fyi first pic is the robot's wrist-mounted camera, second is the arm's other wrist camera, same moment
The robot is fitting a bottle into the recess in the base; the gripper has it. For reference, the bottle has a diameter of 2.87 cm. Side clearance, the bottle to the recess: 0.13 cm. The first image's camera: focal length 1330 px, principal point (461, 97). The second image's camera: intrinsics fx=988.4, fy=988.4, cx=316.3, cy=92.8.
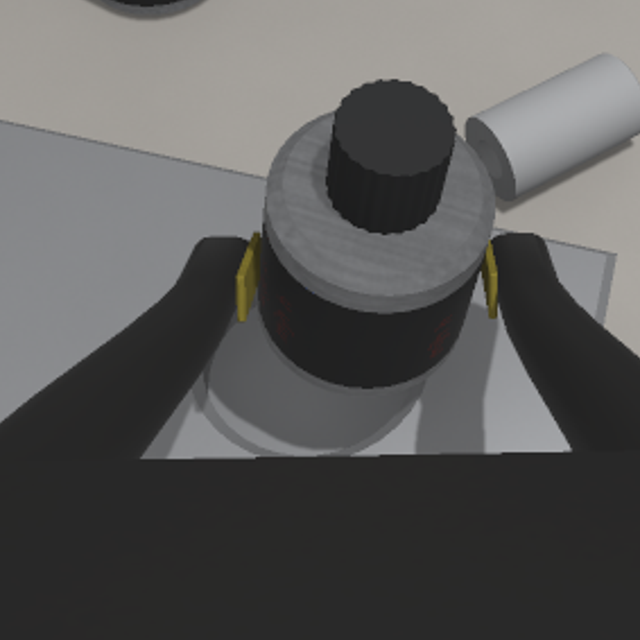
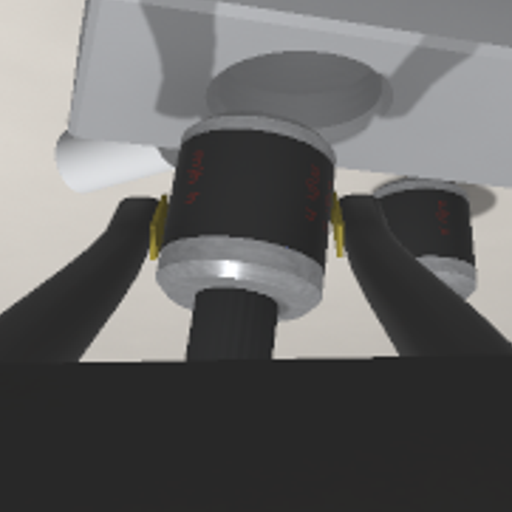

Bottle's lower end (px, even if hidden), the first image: (360, 309)
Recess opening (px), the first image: (310, 346)
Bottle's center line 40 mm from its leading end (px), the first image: (393, 137)
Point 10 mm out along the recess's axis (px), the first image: (306, 312)
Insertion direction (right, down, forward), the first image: [-0.04, 0.62, 0.78]
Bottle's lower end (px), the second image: (260, 142)
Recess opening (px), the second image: (299, 100)
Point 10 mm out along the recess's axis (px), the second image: (299, 148)
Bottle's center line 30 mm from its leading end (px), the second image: (237, 300)
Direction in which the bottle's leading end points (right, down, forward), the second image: [0.10, -0.87, 0.48]
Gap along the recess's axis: 8.2 mm
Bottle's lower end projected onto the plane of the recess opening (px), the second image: (260, 104)
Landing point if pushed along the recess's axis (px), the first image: (361, 337)
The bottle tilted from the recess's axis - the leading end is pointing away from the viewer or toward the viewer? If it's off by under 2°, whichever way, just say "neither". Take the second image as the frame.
neither
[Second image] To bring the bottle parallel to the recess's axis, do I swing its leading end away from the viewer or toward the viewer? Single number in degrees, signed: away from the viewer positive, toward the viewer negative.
1
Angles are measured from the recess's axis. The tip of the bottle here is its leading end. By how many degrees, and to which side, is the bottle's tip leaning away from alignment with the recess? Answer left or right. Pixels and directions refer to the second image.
7 degrees, right
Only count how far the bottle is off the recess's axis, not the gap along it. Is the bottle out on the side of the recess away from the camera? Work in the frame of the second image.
Yes
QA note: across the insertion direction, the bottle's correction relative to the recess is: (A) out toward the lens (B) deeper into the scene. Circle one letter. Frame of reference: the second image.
A
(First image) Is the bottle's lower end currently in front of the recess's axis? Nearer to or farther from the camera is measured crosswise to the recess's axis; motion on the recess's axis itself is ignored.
No
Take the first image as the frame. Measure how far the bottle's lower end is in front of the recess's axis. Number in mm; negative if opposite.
-0.8
